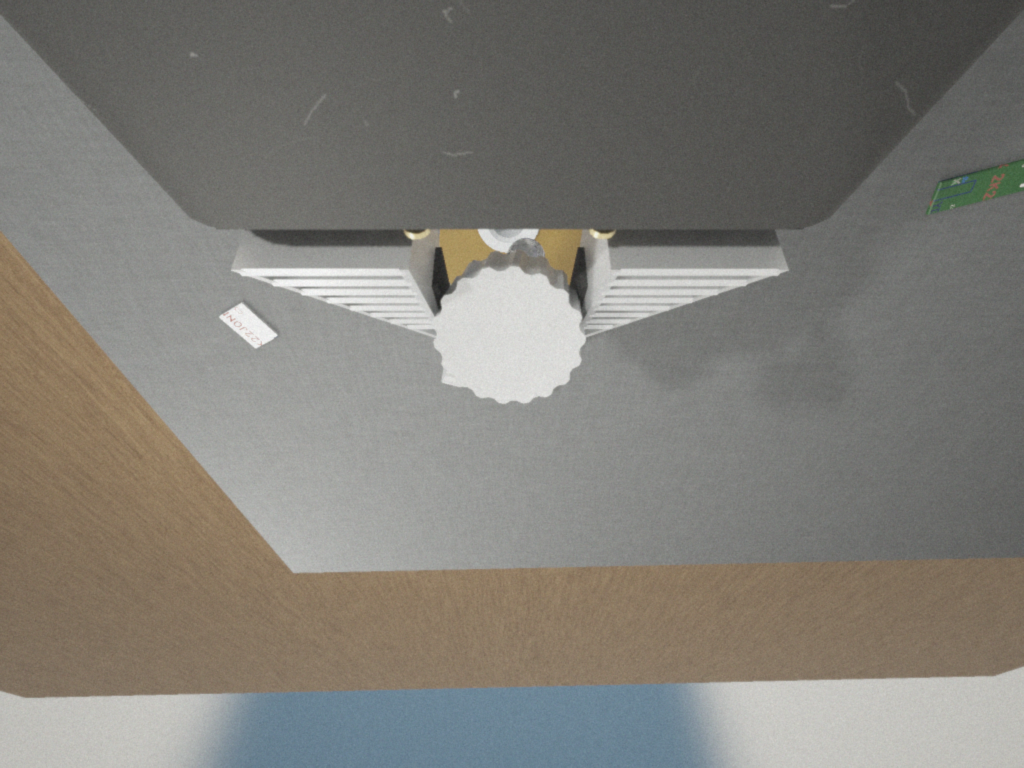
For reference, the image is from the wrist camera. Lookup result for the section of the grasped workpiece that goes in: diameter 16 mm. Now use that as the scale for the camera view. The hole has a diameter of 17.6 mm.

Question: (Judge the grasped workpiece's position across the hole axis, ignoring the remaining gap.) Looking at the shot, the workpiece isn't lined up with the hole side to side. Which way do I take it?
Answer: Left
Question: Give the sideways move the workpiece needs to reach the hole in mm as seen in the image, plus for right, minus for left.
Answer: -7 mm
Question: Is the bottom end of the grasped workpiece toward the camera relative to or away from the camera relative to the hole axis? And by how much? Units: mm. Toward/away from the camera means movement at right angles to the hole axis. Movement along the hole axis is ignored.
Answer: toward, 2 mm
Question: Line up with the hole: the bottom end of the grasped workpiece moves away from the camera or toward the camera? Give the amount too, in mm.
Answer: away, 2 mm
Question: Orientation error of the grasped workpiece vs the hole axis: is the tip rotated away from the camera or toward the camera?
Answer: away
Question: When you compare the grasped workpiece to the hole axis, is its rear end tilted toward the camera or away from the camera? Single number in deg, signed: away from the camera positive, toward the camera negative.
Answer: -9
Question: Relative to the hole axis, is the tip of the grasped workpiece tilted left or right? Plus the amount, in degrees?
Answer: right, 6°
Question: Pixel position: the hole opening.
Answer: (508, 221)
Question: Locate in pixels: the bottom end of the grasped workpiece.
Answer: (526, 256)
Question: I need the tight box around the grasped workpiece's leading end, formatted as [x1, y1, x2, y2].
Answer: [508, 238, 543, 274]
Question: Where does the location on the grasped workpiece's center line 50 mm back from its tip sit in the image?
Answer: (516, 303)
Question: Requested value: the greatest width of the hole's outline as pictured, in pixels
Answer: 36 px
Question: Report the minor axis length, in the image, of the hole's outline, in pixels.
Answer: 35 px
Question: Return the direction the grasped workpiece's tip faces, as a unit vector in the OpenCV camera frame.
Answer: [0.09, -0.55, 0.83]
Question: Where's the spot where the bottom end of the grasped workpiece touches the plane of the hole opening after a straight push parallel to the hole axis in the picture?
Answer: (521, 217)
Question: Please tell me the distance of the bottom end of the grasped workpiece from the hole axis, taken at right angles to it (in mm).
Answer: 7 mm
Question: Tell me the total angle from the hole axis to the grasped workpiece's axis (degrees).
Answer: 10°
